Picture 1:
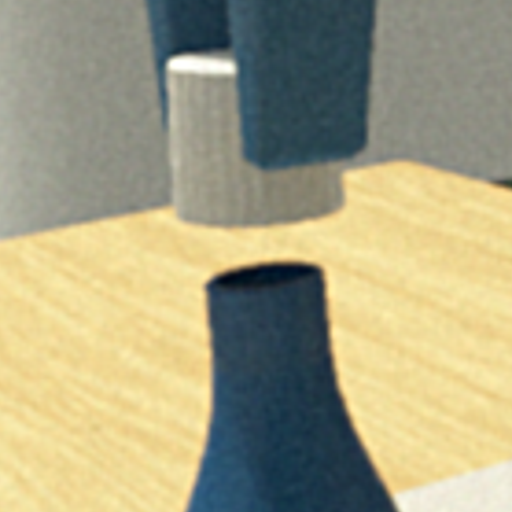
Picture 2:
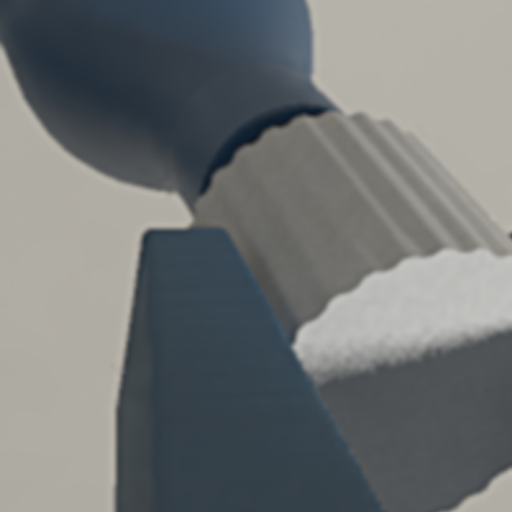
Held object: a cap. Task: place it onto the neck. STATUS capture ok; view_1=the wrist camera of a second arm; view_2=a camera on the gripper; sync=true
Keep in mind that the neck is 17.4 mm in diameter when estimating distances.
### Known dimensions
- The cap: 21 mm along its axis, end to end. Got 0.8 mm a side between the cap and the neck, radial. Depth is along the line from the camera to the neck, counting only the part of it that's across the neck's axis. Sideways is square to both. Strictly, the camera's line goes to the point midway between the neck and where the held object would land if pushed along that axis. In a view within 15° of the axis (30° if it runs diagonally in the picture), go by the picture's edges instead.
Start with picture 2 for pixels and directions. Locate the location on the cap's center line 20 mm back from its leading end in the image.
[410, 392]
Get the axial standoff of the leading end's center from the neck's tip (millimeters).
9 mm
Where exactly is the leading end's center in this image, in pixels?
[319, 246]
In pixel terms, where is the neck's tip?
[291, 197]
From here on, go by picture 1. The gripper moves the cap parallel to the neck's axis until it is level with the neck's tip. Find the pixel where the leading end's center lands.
[267, 276]
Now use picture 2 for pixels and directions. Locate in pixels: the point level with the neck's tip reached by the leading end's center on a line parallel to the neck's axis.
[282, 197]
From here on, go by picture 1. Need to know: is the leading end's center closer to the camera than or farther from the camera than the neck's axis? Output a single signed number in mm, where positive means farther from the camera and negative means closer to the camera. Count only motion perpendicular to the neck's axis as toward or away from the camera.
-1
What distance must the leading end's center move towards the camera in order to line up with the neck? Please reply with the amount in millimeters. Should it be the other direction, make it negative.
-1
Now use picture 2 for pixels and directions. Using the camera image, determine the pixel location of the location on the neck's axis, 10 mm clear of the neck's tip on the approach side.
[331, 249]
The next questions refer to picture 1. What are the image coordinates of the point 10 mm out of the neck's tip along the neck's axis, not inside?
[257, 204]
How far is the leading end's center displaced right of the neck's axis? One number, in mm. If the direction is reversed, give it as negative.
0
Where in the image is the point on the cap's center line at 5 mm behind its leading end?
[259, 174]
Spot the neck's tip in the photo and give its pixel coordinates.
[264, 275]
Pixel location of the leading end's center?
[260, 210]
